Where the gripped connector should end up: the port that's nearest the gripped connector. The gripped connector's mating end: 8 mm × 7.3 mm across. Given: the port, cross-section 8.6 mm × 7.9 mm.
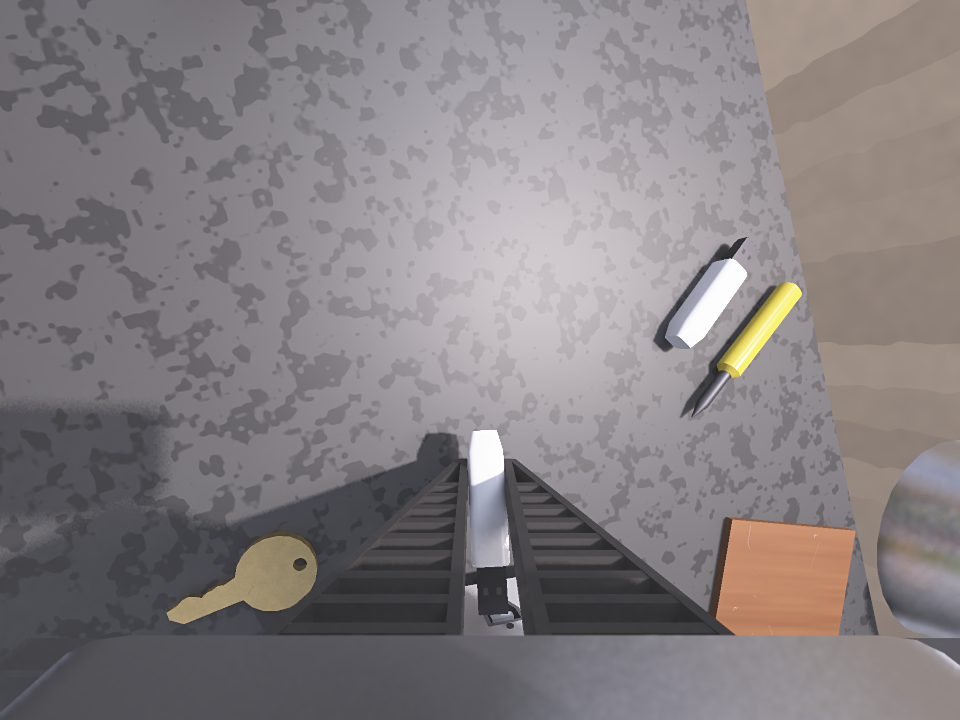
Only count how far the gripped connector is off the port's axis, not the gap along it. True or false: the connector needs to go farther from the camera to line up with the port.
True
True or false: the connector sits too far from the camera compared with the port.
False
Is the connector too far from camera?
No
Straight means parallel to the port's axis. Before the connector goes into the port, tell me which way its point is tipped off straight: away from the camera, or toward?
Toward
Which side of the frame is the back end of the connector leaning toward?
Left
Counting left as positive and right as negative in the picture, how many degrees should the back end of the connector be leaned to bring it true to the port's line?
-2°
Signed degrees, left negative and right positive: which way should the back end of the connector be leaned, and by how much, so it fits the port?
+2°
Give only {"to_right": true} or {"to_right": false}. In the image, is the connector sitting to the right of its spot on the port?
{"to_right": false}
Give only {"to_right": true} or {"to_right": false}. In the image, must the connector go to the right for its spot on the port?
{"to_right": true}
